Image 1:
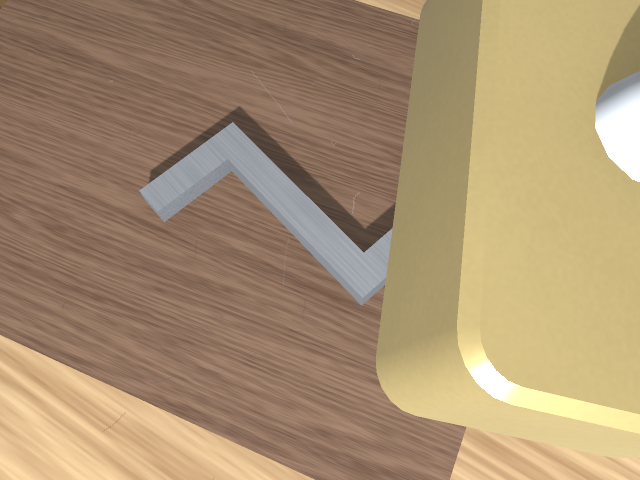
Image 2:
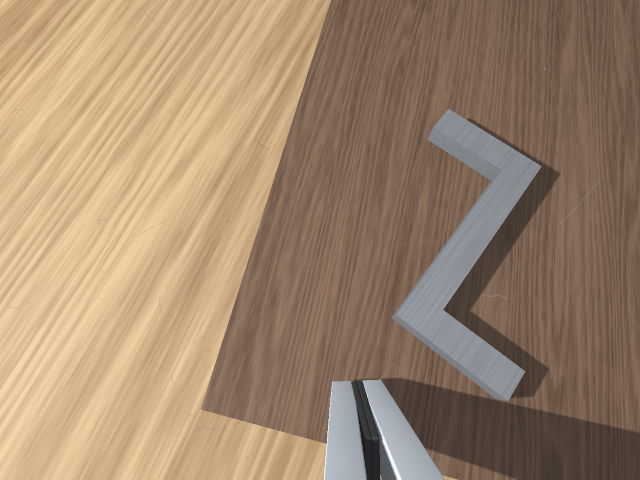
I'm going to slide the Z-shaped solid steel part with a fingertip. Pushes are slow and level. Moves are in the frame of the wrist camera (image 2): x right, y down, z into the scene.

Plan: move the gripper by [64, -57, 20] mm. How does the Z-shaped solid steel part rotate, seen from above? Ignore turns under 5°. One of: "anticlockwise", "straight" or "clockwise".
anticlockwise
